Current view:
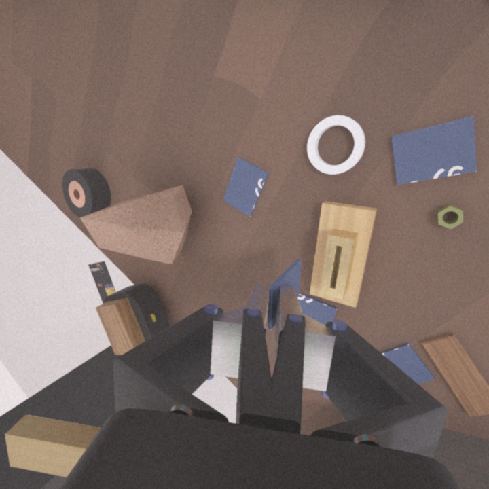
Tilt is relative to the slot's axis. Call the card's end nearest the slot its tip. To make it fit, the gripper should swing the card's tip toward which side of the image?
Left
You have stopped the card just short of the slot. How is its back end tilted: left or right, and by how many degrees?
Left, 5°
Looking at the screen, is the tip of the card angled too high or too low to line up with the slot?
Too high
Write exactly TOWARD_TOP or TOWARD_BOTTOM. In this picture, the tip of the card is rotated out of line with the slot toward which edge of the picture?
TOWARD_TOP
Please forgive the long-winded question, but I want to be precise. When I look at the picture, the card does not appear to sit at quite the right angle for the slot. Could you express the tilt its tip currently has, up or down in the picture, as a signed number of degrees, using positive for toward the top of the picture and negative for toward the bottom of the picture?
+7°
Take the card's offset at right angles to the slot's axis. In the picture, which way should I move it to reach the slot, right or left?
right
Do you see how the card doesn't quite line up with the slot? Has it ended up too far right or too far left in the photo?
It's ended up too far left.
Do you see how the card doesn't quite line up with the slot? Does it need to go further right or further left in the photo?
It needs to go further right.
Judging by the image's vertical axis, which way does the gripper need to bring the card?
Up
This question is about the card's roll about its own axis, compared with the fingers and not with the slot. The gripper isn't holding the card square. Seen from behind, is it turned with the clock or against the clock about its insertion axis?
It's turned against the clock.
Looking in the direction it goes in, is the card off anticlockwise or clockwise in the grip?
anticlockwise
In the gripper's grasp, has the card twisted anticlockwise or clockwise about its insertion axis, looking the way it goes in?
Anticlockwise
